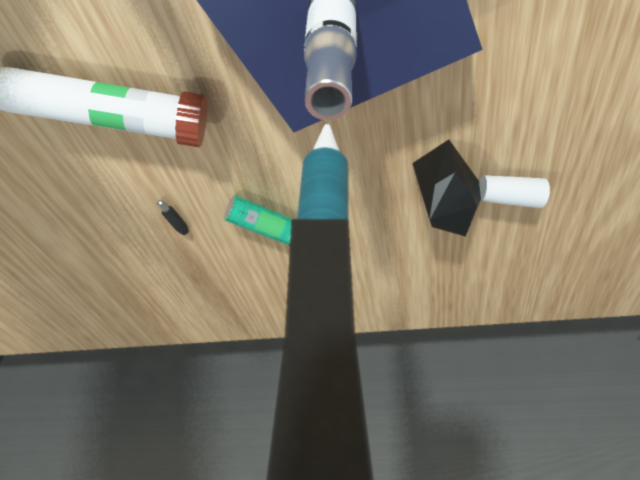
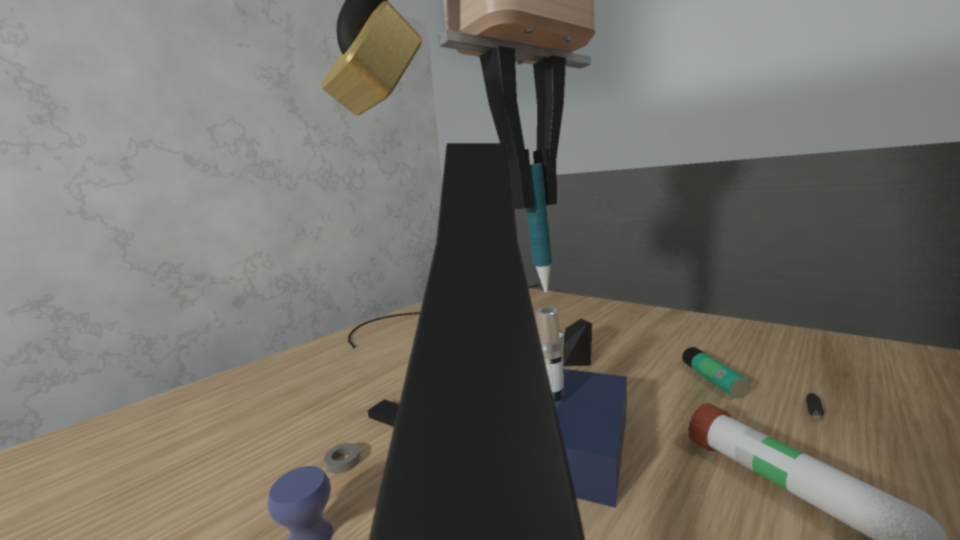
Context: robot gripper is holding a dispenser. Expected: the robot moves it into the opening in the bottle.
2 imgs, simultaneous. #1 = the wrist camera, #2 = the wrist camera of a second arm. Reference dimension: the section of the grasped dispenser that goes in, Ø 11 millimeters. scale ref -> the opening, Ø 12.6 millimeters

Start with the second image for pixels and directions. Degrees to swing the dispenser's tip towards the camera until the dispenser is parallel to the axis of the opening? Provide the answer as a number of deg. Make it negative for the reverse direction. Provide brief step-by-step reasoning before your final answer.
If it were straight, the dispenser would be seen about 74° from end-on
It's seen about 69° from end-on
Its tail end leans 74 - 69 = 5° towards the camera, so its tip points away from the camera
=> 5
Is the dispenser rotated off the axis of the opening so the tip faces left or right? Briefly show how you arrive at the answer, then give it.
Tip at x=546, y=291
50 mm back along its center line: x=538, y=225
If it were straight, that would be at x=543, y=224
The difference has a component of 5.1 px left
At about 1.42 px/mm, that's 5.1 / 1.42 = 3.6 mm
Its tail end leans asin(3.6 / 50) = 4° that way, so its tip points right
=> right
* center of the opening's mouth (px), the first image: x=328, y=101
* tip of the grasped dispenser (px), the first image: x=327, y=127
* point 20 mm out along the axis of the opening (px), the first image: x=326, y=137
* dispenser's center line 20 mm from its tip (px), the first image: x=325, y=161
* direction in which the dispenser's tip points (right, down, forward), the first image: [0.04, -0.70, 0.71]
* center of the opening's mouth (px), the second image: x=546, y=310
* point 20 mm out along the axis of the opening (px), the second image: x=545, y=284
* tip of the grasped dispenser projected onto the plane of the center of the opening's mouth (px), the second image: x=546, y=310
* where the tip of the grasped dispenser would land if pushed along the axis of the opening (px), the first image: x=328, y=101
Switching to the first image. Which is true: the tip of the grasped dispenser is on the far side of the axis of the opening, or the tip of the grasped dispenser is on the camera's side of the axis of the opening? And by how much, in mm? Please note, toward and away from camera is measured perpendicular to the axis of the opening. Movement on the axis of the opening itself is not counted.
0.0 mm
